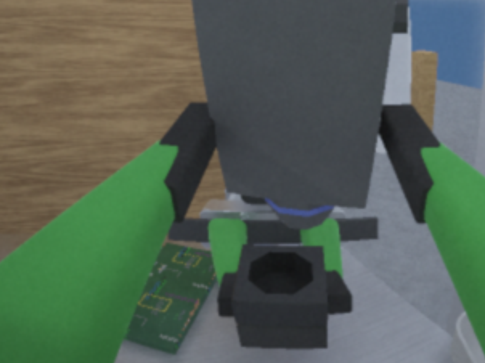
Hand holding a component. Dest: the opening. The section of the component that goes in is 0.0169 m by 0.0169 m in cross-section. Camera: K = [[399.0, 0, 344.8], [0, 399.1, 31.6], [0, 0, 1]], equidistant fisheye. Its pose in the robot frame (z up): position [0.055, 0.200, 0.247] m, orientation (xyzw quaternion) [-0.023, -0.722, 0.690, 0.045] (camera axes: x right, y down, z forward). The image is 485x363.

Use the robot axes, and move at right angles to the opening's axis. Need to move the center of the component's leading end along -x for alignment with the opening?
no

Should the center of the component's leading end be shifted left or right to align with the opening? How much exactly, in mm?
left, 6.8 mm

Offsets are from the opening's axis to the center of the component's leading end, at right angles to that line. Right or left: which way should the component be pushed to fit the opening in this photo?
It should be pushed to the left.

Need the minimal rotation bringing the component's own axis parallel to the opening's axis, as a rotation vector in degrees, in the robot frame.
[-4, -1, 0]

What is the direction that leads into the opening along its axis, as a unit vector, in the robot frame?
[-0.02, -0.12, -0.99]

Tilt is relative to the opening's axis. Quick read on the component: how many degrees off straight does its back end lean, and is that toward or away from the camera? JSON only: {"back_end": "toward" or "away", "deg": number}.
{"back_end": "away", "deg": 4}

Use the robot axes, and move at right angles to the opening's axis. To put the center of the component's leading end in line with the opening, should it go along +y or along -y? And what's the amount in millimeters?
-y, 8.2 mm

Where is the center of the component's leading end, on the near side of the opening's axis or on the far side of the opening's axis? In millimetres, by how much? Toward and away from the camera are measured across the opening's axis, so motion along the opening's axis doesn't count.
near side, 8.7 mm

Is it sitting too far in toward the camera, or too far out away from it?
Too far in toward the camera

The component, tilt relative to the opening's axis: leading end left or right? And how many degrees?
0 degrees
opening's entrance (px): (280, 271)
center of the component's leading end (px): (302, 217)
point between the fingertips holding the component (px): (300, 119)
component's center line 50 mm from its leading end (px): (300, 18)
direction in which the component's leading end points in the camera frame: [-0.01, 0.99, 0.10]
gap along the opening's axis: 27.8 mm
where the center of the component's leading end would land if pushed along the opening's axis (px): (305, 291)
